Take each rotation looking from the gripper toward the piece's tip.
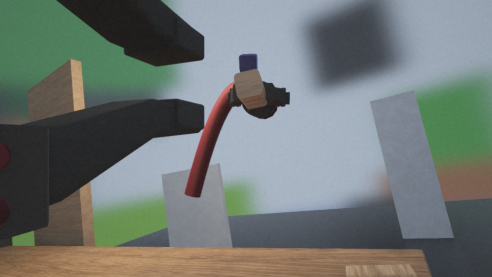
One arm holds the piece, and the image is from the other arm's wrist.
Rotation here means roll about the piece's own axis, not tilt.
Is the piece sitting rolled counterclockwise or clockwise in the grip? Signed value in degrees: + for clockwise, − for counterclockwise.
+12
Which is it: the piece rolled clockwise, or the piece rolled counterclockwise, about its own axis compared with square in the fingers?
clockwise
